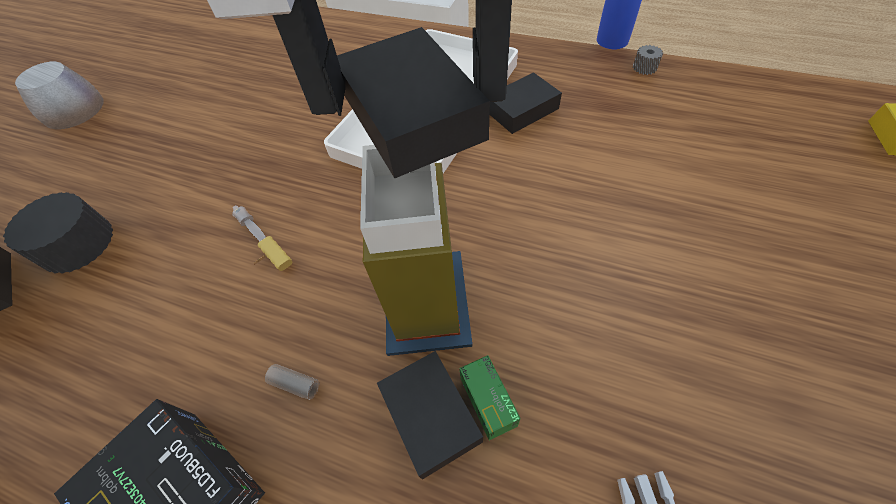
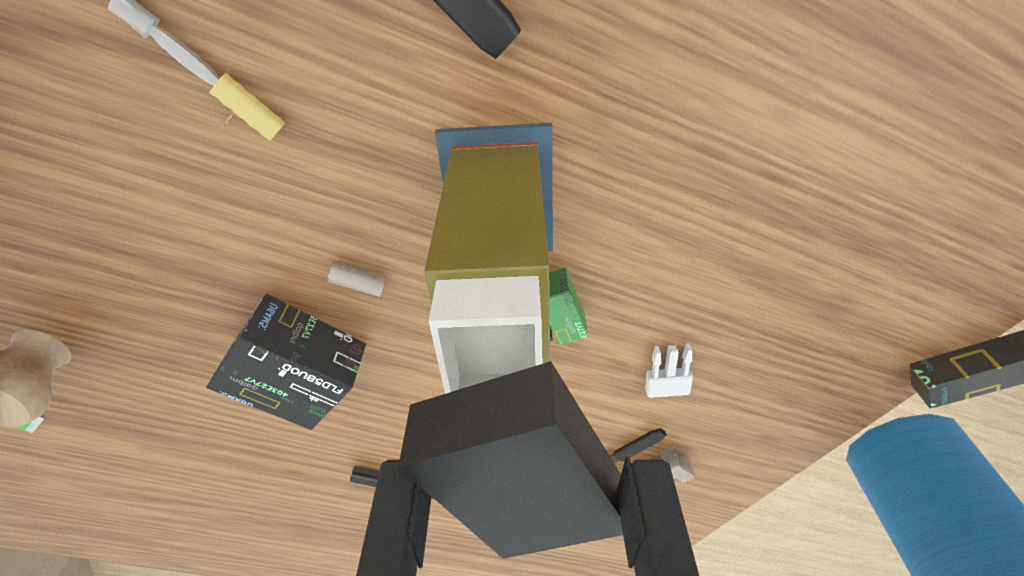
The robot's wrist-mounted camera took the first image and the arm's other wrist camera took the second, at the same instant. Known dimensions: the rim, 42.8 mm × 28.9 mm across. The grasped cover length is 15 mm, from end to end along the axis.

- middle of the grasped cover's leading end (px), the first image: (412, 117)
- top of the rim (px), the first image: (398, 180)
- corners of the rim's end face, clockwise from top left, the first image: (362, 145), (431, 138), (440, 219), (360, 228)
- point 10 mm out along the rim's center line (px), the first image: (394, 161)
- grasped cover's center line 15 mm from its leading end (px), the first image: (406, 78)
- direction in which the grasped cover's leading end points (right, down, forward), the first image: [0.06, 0.55, 0.83]
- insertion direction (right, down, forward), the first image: [0.06, 0.55, 0.83]
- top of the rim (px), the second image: (491, 373)
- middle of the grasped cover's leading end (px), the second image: (523, 440)
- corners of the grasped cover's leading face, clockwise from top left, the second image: (410, 403), (551, 359), (620, 472), (503, 500)
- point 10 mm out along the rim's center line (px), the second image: (490, 402)
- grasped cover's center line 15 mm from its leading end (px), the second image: (524, 502)
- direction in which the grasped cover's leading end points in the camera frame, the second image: [0.00, -0.64, 0.77]
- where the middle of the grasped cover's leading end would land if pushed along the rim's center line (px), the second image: (522, 361)
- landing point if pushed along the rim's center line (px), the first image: (420, 168)

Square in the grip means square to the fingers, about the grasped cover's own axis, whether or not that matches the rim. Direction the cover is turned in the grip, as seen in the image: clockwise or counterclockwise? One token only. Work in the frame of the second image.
counterclockwise

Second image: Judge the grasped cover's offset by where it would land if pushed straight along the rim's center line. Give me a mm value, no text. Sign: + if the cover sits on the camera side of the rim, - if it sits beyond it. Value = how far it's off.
5.4

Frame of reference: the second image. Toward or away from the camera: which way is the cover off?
Toward the camera

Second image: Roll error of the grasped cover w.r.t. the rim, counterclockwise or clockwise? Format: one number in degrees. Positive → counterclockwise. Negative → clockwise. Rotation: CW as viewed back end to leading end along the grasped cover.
22

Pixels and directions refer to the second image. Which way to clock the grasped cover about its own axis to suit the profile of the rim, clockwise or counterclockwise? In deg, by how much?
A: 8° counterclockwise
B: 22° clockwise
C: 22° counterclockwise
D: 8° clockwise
B

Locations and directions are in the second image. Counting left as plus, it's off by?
-8.5 mm

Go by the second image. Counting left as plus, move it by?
8.5 mm

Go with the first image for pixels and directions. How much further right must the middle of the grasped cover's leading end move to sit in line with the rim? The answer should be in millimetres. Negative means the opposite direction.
-9.3

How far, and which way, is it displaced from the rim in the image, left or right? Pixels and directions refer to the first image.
9.3 mm right
